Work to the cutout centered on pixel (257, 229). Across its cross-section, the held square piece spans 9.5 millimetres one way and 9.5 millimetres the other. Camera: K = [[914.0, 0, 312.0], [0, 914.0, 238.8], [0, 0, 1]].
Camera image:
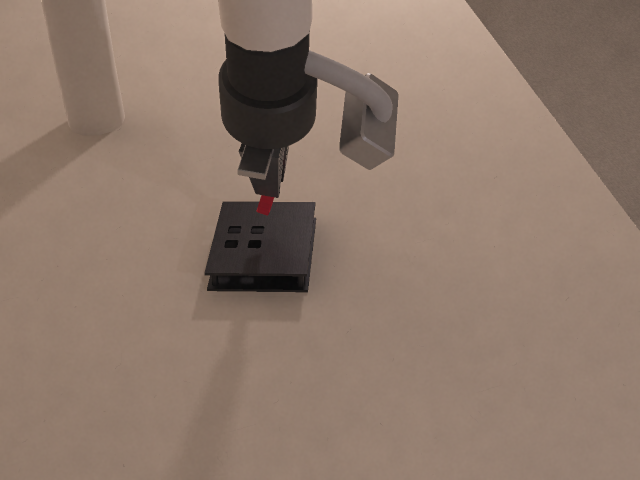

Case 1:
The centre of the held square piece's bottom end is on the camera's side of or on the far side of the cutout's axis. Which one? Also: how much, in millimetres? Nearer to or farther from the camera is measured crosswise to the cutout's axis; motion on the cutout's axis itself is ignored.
Camera's side, 1.5 mm
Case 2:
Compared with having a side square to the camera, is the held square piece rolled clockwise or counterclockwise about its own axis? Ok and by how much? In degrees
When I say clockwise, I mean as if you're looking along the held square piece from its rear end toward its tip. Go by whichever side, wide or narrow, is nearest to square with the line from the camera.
Unclear from this view: somewhere between 26.0° clockwise and 5.0° counterclockwise. A closer look or another angle would help.
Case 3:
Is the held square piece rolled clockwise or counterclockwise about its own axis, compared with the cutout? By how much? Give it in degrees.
Can't tell exactly from this view: probably between 22.0° clockwise and 9.0° counterclockwise. A closer look or another angle would help.
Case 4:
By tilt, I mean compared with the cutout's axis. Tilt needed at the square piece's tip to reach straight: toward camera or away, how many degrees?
Toward, 15.6°
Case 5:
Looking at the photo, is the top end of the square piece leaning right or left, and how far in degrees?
Right, 14.8°
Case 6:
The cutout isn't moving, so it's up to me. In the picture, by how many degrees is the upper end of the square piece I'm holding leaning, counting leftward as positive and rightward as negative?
-14.8°
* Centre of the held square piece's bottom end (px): [263, 209]
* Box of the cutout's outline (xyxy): [250, 225, 264, 233]
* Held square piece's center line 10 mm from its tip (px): [266, 200]
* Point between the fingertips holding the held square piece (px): [269, 185]
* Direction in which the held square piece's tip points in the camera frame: [-0.24, 0.61, 0.76]
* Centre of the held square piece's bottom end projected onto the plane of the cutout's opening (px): [265, 230]
